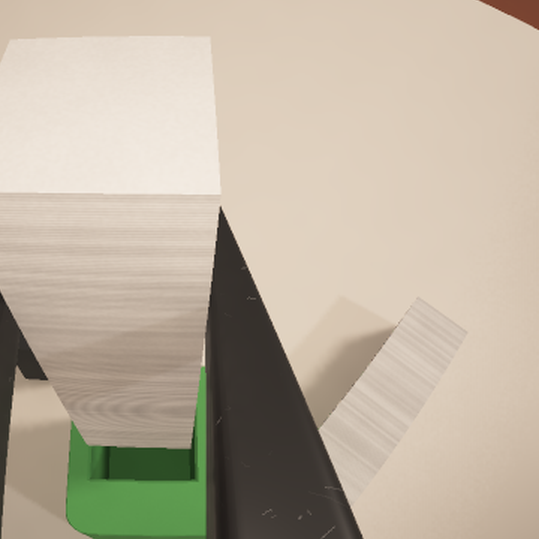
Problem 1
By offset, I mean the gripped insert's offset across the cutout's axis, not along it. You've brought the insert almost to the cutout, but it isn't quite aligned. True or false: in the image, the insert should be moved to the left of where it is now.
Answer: True
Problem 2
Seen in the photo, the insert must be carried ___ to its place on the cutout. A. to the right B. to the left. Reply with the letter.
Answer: B
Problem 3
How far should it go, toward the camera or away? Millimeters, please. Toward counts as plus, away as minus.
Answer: +4 mm
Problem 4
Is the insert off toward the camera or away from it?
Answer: away
